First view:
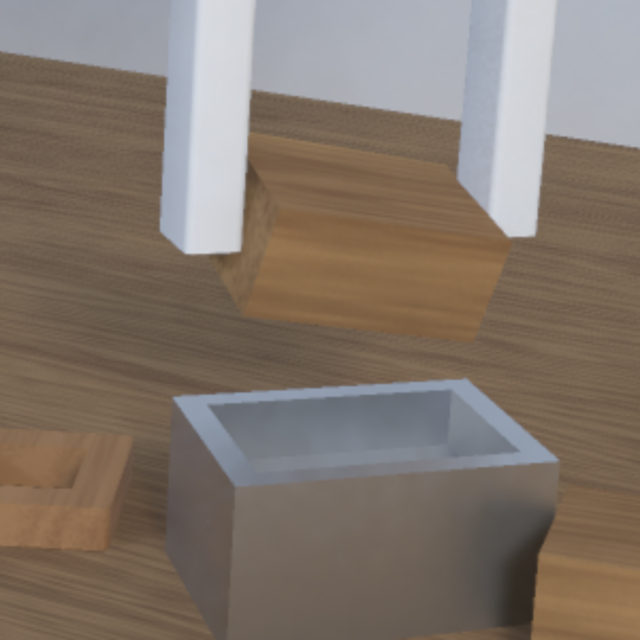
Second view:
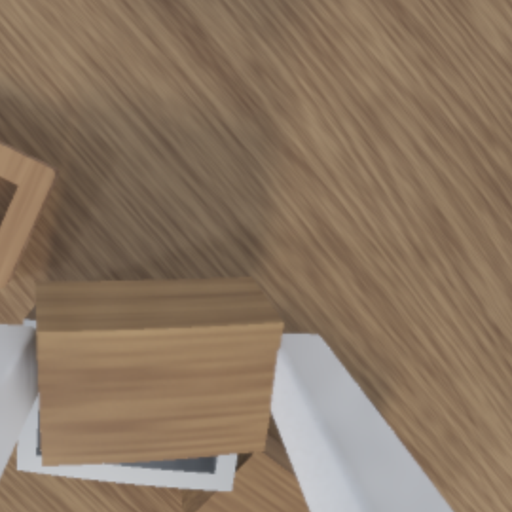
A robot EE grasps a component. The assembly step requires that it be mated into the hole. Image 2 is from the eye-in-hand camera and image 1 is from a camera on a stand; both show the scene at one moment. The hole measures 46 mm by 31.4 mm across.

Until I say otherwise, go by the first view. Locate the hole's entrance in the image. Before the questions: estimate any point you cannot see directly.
(361, 428)
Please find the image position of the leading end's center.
(332, 286)
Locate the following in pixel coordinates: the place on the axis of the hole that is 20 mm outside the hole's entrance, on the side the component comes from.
(369, 316)
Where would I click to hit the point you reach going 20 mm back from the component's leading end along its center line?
(367, 188)
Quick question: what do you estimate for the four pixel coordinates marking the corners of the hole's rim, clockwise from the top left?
(206, 404), (451, 389), (521, 452), (257, 472)
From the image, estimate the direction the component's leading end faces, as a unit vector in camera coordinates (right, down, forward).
[-0.33, 0.89, 0.32]
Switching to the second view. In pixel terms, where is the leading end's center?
(143, 344)
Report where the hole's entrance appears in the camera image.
(130, 411)
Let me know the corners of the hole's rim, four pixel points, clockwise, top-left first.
(42, 341), (230, 360), (215, 473), (36, 455)
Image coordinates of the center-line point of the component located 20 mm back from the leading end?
(159, 396)
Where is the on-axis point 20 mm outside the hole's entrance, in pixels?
(127, 444)
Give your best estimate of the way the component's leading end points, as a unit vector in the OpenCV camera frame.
[-0.19, -0.31, 0.93]
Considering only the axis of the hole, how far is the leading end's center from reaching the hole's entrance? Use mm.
18 mm
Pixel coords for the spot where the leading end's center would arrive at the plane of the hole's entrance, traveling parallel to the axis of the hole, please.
(144, 322)
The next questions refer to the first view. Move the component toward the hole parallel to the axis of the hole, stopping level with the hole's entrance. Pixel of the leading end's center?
(326, 382)
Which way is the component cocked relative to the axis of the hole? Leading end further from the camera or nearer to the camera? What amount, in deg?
further, 8 degrees
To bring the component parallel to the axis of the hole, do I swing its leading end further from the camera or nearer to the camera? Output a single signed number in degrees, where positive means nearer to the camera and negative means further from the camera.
8
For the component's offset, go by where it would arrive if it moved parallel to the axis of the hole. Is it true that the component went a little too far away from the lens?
Yes
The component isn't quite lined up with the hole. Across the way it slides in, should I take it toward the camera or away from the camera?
toward
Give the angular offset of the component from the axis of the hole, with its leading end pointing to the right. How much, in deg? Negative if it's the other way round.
-15
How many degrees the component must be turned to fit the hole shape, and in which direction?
4° clockwise
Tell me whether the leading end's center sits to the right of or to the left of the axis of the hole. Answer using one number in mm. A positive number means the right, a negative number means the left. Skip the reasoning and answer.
-7
